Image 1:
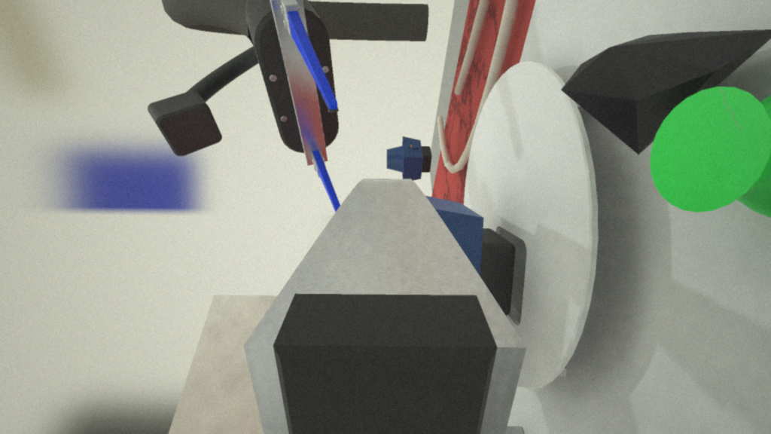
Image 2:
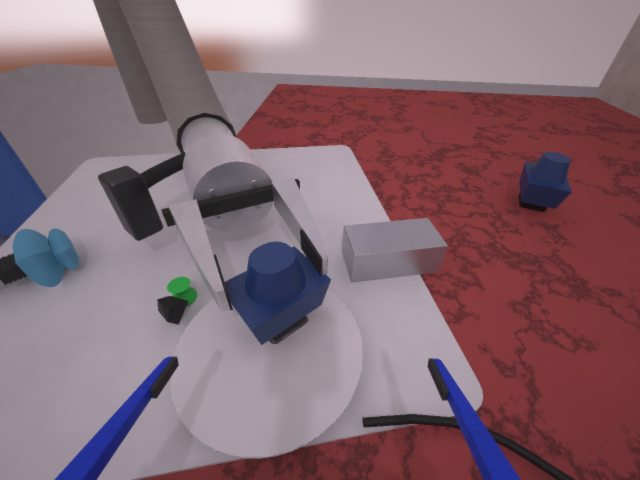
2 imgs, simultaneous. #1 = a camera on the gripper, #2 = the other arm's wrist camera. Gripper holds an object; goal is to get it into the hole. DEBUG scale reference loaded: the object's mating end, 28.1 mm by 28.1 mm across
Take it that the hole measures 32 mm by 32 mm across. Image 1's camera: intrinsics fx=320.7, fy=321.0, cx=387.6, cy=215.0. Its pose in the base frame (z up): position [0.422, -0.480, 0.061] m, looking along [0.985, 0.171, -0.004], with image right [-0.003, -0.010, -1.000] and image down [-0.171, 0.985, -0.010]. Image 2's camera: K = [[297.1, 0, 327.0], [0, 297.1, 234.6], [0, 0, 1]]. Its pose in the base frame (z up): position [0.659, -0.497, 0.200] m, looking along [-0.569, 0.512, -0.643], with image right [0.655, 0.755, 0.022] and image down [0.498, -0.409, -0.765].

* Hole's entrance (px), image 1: [506, 271]
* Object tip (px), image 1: [500, 269]
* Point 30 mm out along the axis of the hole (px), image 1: [431, 271]
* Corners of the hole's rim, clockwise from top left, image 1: [496, 224], [527, 242], [520, 330], [491, 293]
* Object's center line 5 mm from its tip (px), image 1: [487, 268]
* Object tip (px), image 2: [280, 318]
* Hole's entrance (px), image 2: [280, 317]
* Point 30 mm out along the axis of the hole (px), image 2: [276, 291]
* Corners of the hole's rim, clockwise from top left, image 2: [249, 315], [285, 293], [310, 320], [273, 346]
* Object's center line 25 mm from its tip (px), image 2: [277, 296]
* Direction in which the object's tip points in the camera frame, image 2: [-0.02, 0.77, 0.64]
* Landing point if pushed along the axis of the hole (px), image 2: [280, 319]
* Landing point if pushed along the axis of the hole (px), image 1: [505, 269]

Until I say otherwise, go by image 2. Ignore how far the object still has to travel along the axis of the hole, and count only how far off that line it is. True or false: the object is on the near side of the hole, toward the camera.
True

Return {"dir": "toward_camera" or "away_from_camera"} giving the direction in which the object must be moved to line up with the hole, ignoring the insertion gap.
{"dir": "away_from_camera"}

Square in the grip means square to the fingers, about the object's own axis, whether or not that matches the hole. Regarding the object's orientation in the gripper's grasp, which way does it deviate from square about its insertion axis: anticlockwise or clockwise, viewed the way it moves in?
Anticlockwise

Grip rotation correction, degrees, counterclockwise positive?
-13°

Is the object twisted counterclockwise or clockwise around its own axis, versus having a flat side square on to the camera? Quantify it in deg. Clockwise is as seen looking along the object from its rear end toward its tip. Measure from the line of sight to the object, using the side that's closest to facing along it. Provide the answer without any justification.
27° counterclockwise
